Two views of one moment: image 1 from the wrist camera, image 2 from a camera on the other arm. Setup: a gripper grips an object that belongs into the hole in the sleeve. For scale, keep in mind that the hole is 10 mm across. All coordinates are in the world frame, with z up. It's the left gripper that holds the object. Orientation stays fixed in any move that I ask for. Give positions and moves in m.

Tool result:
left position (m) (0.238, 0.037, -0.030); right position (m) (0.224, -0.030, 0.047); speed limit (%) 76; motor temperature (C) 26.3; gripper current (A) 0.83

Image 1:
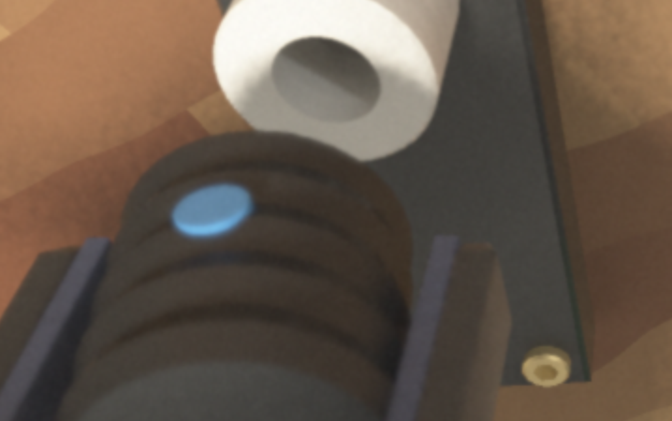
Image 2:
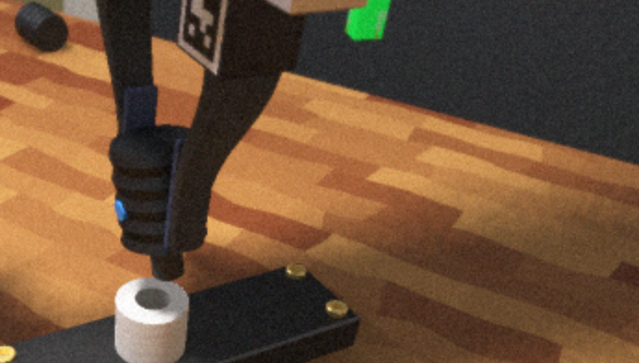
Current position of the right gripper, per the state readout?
(0.224, -0.030, 0.047)

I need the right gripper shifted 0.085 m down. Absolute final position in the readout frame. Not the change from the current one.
(0.224, -0.030, -0.038)

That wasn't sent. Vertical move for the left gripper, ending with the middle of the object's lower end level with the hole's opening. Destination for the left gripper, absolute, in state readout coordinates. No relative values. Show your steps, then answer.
Now at (0.238, 0.037, -0.030)
Move by (0.000, 0.000, -0.010)
x: 0.238 + 0.000 = 0.238
y: 0.037 + 0.000 = 0.037
z: -0.030 - 0.010 = -0.040
Answer: (0.238, 0.037, -0.040)
